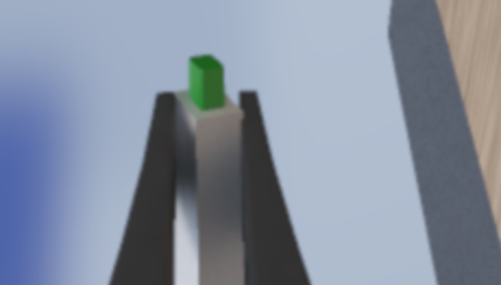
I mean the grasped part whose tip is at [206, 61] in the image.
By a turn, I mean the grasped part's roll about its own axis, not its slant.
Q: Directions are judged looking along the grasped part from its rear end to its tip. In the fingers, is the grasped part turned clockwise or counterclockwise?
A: clockwise

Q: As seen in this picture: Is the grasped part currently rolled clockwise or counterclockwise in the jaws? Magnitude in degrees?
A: 21 degrees counterclockwise

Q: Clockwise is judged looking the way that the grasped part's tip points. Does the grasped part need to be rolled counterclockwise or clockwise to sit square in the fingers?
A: counterclockwise

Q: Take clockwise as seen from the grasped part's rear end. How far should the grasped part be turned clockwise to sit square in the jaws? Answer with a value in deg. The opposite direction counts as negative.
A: -21
